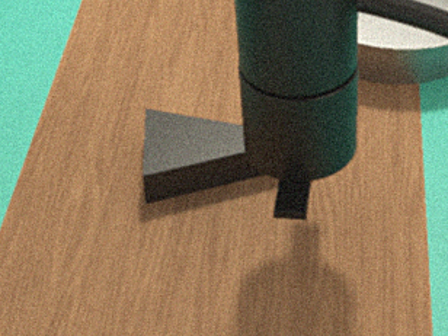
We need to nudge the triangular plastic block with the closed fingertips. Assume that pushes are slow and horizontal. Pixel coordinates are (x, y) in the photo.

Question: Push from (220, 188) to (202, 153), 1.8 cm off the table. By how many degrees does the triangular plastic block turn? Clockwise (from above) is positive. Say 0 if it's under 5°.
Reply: 0
